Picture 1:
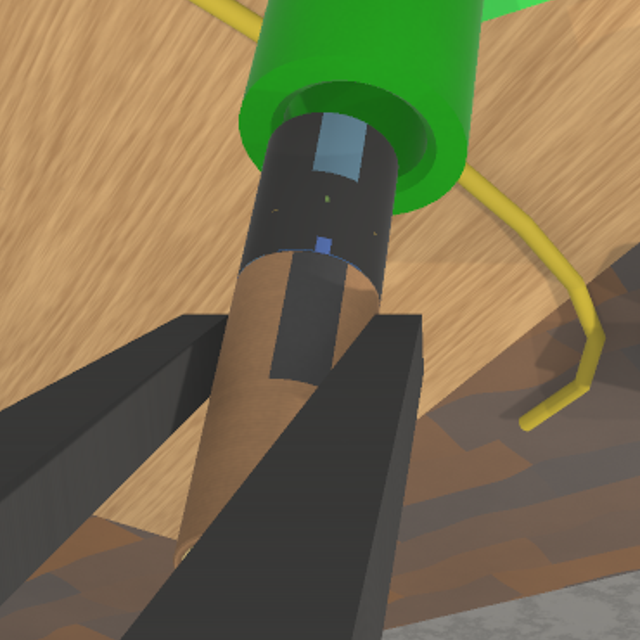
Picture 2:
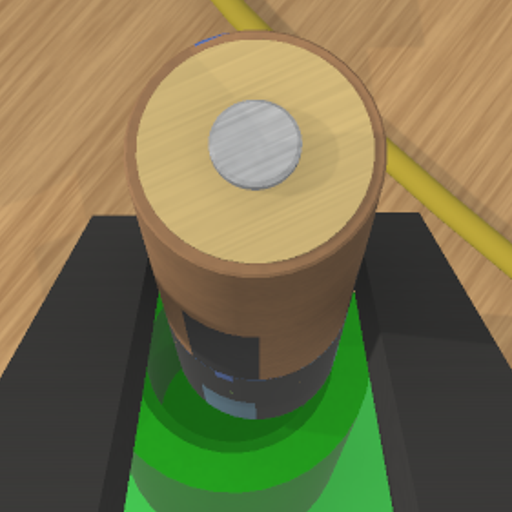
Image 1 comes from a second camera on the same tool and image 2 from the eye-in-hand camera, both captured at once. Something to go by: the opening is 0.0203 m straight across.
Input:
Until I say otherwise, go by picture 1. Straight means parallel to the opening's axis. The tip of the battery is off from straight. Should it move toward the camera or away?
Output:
toward

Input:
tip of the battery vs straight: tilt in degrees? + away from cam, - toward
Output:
+3°

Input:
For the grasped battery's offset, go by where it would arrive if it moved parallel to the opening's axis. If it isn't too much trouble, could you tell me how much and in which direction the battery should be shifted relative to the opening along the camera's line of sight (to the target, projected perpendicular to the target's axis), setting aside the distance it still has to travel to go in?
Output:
1 mm toward the camera

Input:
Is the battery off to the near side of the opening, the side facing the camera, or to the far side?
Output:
far

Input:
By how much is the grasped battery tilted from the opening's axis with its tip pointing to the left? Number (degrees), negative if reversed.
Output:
0

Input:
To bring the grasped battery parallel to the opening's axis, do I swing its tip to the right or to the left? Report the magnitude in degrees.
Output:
0°

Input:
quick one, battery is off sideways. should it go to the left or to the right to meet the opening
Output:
to the right

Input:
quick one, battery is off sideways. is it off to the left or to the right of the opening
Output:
to the left
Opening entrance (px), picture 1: (354, 142)
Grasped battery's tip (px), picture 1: (333, 159)
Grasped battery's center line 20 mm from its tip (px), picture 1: (314, 265)
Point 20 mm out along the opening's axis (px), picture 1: (334, 251)
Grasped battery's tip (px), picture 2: (256, 339)
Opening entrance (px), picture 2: (233, 351)
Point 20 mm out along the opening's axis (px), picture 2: (234, 303)
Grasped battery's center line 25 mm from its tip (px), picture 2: (256, 286)
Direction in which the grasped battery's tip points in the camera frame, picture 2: [0.00, 0.36, 0.93]
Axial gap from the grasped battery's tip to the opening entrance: 3 mm
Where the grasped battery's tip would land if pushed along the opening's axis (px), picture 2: (256, 345)
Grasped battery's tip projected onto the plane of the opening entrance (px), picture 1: (336, 145)
